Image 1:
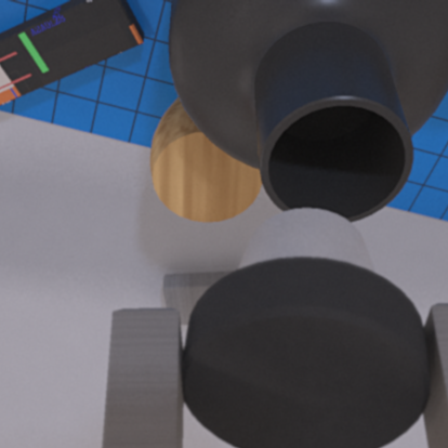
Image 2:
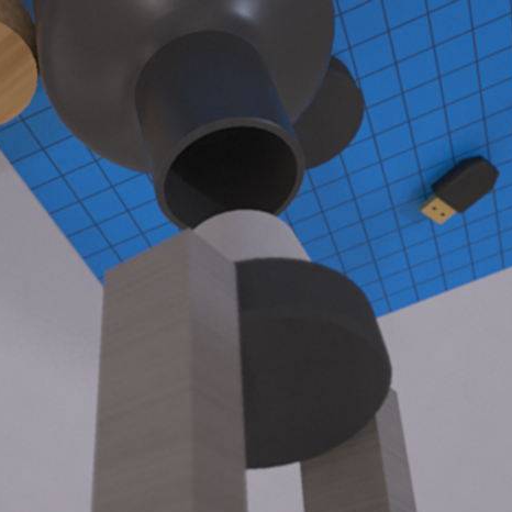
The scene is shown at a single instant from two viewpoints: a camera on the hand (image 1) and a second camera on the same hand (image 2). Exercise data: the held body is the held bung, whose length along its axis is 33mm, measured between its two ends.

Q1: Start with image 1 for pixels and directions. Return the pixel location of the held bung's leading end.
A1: x=306, y=254
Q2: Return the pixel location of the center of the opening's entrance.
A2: x=336, y=166
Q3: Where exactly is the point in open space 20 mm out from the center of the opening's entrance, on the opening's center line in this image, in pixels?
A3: x=347, y=226
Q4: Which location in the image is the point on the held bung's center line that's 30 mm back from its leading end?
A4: x=302, y=382
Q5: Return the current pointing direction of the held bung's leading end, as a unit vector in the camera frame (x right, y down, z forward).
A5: [0.09, -0.72, 0.68]
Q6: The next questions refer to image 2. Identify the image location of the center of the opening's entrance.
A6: x=231, y=182
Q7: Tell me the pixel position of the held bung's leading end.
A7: x=238, y=257
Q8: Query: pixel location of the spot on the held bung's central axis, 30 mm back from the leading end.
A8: x=264, y=386
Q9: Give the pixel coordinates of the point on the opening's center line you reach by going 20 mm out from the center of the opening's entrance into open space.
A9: x=252, y=248
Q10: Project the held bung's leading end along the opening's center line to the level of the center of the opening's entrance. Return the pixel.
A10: x=208, y=158
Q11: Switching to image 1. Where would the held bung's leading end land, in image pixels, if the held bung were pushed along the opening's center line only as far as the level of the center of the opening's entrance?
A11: x=295, y=164
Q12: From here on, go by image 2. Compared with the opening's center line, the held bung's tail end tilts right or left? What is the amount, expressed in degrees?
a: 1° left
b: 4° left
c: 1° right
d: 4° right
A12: b
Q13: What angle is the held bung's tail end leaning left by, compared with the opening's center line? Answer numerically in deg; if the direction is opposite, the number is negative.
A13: +4
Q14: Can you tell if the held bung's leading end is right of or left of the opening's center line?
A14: left
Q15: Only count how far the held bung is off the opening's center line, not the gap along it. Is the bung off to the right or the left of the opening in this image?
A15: The left
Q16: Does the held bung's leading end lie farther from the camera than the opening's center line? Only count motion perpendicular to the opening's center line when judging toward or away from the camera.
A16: no
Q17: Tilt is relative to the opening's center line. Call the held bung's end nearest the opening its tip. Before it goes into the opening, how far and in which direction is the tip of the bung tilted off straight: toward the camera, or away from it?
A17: 4° away from the camera
